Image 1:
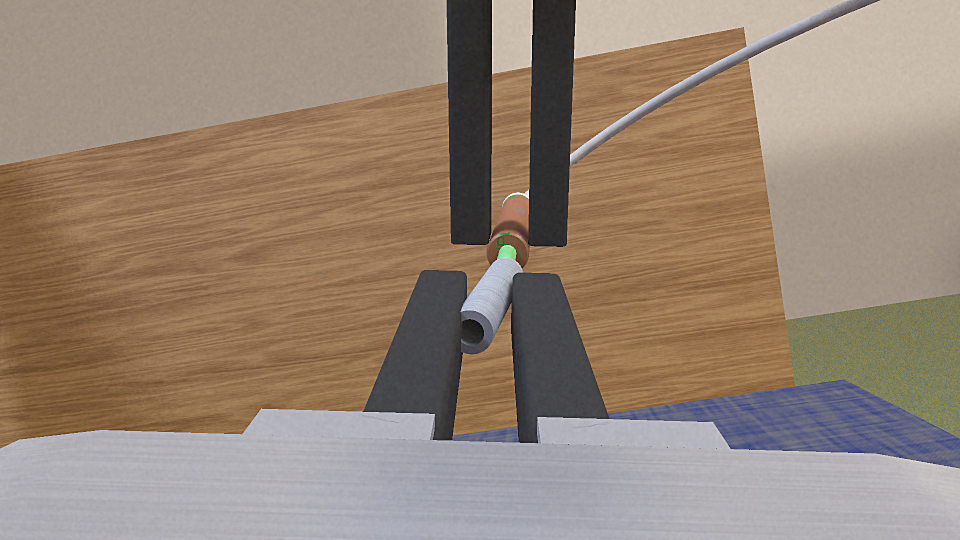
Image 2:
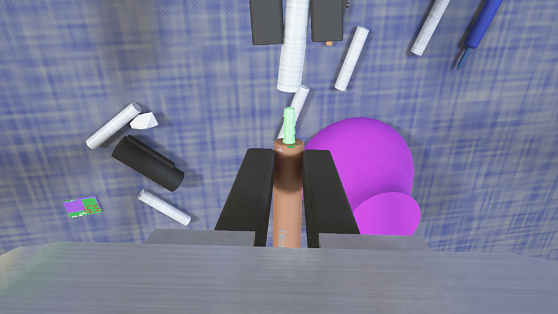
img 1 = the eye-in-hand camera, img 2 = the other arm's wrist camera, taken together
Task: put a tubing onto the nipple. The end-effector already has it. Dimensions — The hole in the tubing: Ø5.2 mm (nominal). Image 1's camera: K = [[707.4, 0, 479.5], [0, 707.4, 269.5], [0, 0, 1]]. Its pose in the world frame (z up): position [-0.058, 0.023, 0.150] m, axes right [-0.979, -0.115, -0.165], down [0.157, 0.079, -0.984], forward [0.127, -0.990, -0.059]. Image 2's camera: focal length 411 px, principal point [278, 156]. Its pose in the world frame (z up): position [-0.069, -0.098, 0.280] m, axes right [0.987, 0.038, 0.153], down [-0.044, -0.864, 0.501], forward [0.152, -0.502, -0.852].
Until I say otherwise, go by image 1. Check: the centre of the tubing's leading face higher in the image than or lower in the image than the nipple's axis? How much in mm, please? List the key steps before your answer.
Leading end at [506, 274], nipple at [505, 264]
Gap along the axis ≈ 6.8 mm
Pushed straight on, it lands at [507, 267]
Its miss has a component of 3.3 px toward the bottom of the picture
Scale that way ≈ 3.74 px/mm
Offset = 3.3 / 3.74 = 0.9 mm
=> 0.9 mm lower
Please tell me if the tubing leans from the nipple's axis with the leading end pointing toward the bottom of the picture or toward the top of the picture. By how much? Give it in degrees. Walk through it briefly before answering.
Leading end at [506, 274]
30 mm back along its center line: [485, 307]
If it were straight, that would be at [498, 309]
The difference has a component of 0.7 px toward the top of the picture
At about 4.56 px/mm, that's 0.7 / 4.56 = 0.2 mm
Its tail end leans asin(0.2 / 30) = 0° that way
=> 0°
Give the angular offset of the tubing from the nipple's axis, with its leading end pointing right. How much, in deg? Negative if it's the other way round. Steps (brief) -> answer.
Leading end at [506, 274]
30 mm back along its center line: [485, 307]
If it were straight, that would be at [498, 309]
The difference has a component of 13.2 px left
At about 4.75 px/mm, that's 13.2 / 4.75 = 2.8 mm
Its tail end leans asin(2.8 / 30) = 5° that way, so its leading end points right
=> 5
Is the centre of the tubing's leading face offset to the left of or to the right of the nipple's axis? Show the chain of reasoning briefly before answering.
Leading end at [506, 274], nipple at [505, 264]
Gap along the axis ≈ 6.8 mm
Pushed straight on, it lands at [507, 267]
Its miss has a component of 2.3 px right
Scale that way ≈ 3.84 px/mm
Offset = 2.3 / 3.84 = 0.6 mm
=> Right
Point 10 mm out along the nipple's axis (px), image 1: [502, 273]
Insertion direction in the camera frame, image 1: [0.09, -0.24, 0.97]
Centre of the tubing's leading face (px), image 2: [288, 89]
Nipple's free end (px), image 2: [289, 108]
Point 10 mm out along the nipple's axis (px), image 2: [290, 81]
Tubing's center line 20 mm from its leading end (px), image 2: [294, 34]
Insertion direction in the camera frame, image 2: [-0.01, 0.93, 0.36]
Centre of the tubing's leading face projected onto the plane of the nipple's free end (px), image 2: [288, 107]
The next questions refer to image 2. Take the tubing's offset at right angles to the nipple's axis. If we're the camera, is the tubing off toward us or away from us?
away from us
